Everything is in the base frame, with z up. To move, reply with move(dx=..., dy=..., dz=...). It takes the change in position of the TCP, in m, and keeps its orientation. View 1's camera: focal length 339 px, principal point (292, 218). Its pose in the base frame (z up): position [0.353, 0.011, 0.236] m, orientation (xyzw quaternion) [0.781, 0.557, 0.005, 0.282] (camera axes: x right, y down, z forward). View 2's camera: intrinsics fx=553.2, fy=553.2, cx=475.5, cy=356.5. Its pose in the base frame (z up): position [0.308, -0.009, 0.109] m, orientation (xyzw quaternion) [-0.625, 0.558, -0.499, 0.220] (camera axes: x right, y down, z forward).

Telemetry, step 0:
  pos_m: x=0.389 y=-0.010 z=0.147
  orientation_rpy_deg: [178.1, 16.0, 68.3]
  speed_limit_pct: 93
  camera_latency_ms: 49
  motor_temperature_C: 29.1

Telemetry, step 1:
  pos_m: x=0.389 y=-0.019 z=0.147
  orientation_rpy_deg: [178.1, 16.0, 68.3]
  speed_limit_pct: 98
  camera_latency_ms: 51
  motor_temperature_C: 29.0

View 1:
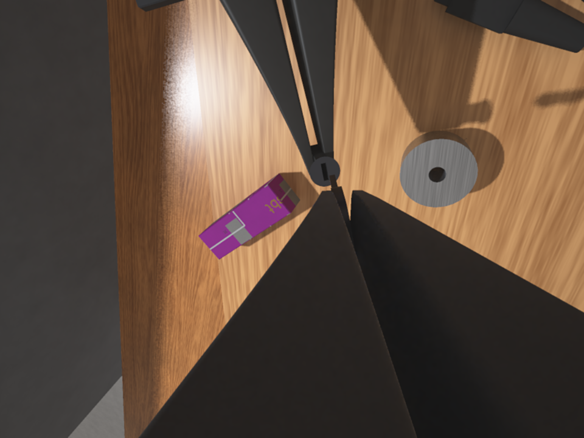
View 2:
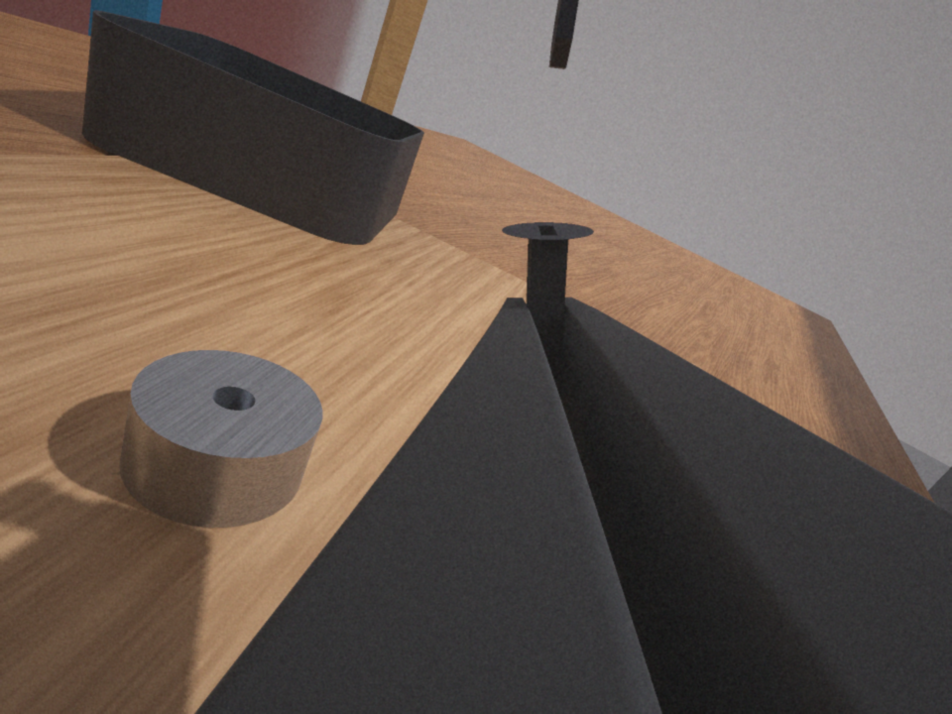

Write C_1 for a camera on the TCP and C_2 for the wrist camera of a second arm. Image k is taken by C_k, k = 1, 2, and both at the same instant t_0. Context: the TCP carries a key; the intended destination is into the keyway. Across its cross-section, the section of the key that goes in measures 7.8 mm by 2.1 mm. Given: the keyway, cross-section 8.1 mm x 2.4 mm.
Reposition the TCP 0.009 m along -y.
move(dx=0.000, dy=-0.009, dz=0.000)

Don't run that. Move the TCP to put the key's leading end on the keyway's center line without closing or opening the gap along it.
move(dx=0.002, dy=0.000, dz=0.000)
